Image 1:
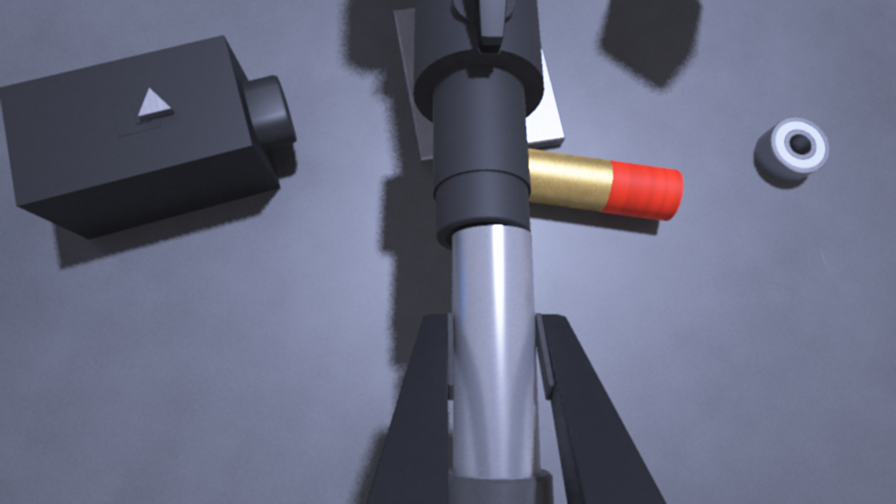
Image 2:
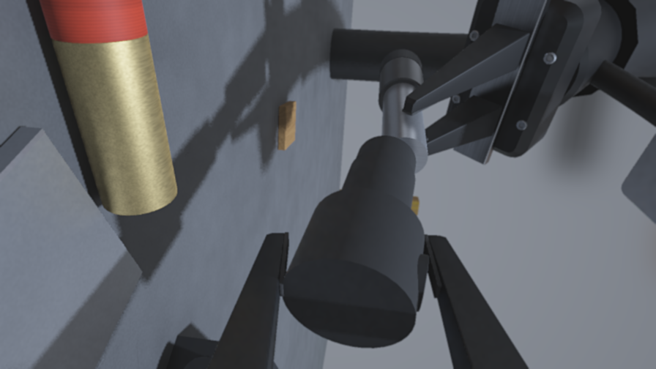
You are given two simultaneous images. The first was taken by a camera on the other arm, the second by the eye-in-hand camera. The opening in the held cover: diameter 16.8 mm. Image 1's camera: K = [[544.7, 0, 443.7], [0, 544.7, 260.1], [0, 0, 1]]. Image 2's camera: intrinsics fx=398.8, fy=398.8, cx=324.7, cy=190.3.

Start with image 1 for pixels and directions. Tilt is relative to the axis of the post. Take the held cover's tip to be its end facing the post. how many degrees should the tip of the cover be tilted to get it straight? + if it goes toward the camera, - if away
-8°
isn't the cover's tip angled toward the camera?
yes
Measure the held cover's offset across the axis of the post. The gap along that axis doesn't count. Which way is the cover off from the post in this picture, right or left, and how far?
Left, 1.8 mm
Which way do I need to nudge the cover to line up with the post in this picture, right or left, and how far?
Right, 1.8 mm
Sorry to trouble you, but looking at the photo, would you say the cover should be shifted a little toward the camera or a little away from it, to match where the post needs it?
toward
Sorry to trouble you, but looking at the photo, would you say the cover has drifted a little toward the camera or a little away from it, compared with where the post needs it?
away
